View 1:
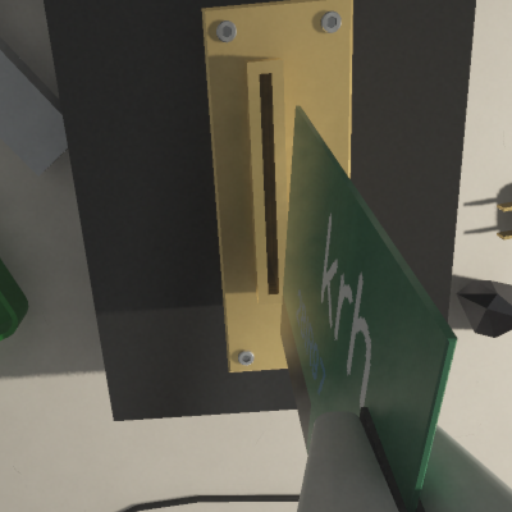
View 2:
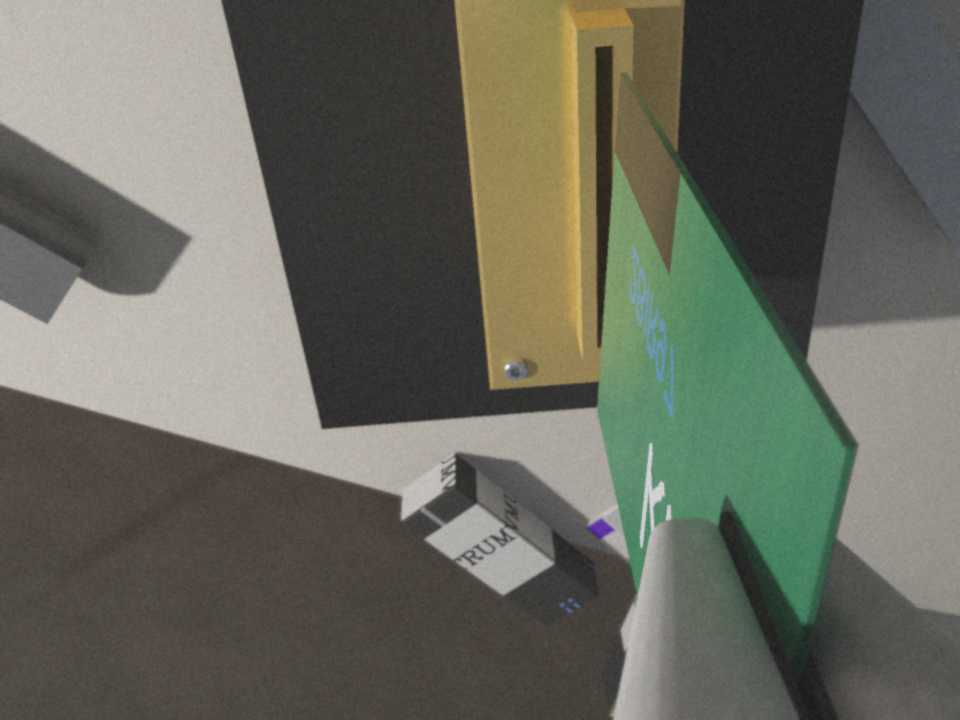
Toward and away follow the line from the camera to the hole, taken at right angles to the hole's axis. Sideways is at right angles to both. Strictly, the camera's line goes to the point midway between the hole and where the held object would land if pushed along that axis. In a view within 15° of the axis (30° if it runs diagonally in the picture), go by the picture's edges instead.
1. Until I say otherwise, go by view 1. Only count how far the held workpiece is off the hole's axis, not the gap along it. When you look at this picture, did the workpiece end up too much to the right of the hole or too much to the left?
right
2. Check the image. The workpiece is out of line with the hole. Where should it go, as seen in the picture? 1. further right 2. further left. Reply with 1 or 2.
2
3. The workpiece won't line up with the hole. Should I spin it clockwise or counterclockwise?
Spin it 4° counterclockwise.
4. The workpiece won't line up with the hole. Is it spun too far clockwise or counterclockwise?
It's spun 4° too far clockwise.
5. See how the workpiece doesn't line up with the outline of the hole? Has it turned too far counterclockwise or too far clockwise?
clockwise
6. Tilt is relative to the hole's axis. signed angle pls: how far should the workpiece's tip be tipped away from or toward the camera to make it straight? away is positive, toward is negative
+6°
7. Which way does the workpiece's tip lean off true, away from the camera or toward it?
Toward
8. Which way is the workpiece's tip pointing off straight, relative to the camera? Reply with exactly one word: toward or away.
toward
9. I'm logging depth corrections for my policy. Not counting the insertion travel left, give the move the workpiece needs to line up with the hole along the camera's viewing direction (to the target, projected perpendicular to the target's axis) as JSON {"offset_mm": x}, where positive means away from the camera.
{"offset_mm": -4}
